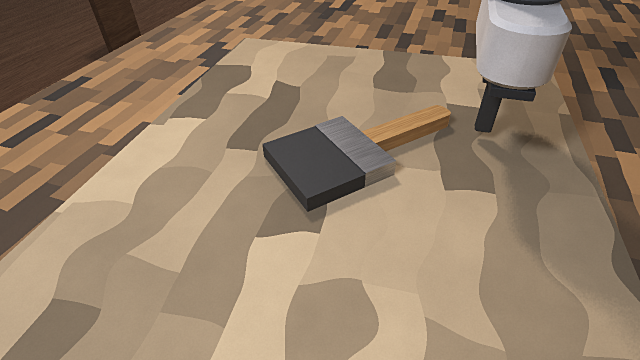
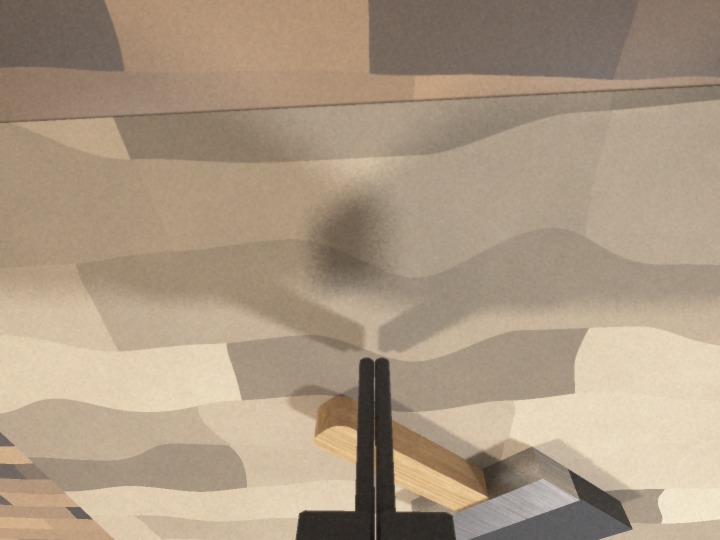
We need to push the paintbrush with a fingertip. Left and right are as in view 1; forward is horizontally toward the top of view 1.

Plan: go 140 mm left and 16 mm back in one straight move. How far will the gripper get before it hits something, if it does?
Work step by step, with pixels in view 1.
Path of the gripper's tip: (482, 129) to (304, 143)
Height above the table: 8 mm to 8 mm
After 45 mm, a finger hits the paintbrush at (420, 125).
Answer: About 45 mm
